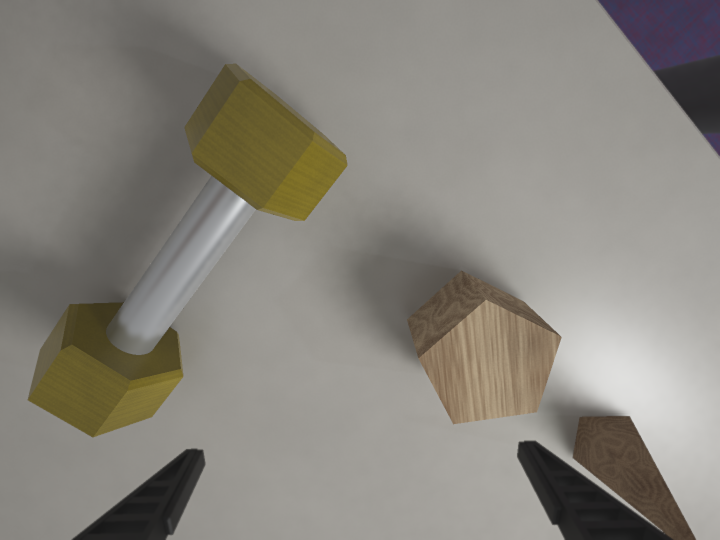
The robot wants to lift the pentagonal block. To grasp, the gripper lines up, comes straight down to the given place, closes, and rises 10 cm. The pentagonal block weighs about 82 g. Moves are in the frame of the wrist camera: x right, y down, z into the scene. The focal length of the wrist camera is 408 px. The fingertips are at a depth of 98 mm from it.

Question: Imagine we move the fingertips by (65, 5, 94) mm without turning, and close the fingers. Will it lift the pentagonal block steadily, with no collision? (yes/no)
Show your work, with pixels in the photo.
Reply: Open fingertips: (419, 374) and (578, 370)
Their height above the table: 49 mm
Way in: clear.
Between the pads: nothing. They close 4 mm short of it.
Answer: no

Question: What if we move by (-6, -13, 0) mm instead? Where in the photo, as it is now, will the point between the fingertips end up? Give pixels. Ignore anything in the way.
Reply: (335, 397)

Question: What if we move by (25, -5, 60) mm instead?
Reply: (425, 370)

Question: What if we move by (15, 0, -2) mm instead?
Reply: (423, 455)

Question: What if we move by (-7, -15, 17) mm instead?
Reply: (334, 370)

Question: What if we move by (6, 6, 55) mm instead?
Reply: (376, 401)

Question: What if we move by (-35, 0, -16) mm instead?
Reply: (187, 488)

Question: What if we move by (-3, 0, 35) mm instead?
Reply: (351, 404)
